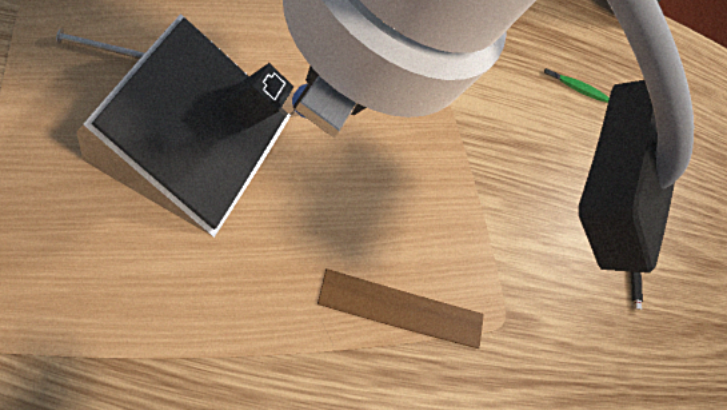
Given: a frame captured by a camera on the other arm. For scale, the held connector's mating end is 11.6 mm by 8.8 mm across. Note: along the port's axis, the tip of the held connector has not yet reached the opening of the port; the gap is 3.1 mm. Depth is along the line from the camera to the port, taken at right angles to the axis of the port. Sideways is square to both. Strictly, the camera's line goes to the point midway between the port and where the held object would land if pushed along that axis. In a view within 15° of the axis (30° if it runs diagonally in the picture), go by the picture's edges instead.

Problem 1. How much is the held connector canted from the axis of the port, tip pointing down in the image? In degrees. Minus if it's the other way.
-7
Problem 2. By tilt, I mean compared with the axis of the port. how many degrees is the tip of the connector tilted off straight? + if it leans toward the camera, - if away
-8°
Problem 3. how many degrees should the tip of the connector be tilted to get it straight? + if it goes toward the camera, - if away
+8°
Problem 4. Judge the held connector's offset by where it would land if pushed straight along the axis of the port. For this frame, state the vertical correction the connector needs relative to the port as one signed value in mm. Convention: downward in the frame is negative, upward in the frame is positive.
+11.8 mm
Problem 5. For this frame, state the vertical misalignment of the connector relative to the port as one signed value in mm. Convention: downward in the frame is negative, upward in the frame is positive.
-11.8 mm
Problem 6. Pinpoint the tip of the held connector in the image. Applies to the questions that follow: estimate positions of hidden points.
(288, 105)
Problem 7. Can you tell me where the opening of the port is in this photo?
(274, 86)
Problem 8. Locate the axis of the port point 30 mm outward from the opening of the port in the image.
(310, 64)
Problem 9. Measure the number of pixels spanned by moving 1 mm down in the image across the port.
2.0
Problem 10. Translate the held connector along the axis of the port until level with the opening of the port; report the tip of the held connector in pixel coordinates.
(284, 107)
